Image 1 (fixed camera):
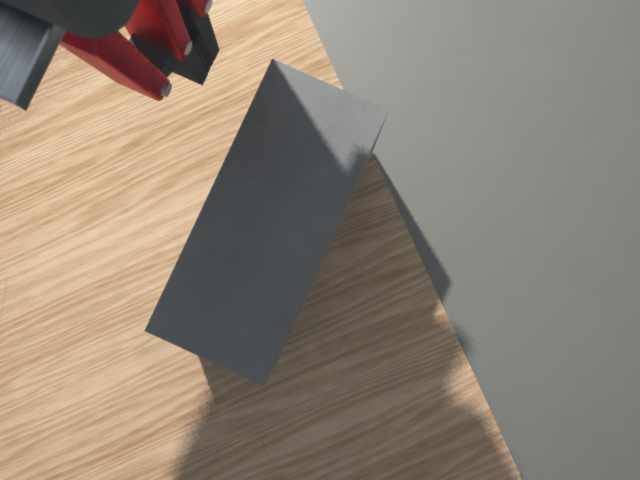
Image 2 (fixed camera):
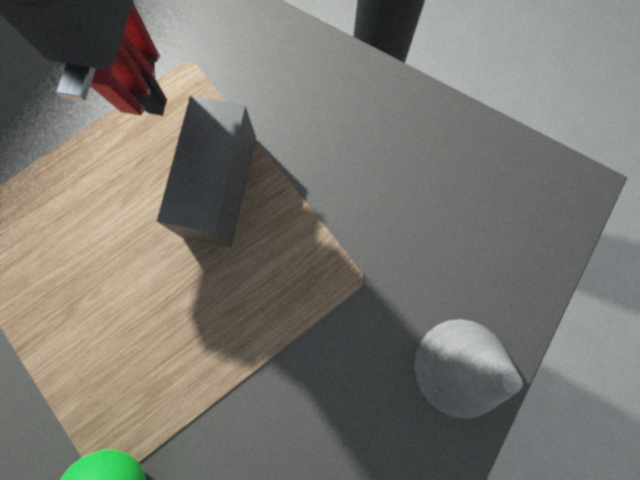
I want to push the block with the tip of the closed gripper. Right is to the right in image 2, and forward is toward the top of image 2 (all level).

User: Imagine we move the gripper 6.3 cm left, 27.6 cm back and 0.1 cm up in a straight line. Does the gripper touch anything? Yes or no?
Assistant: No
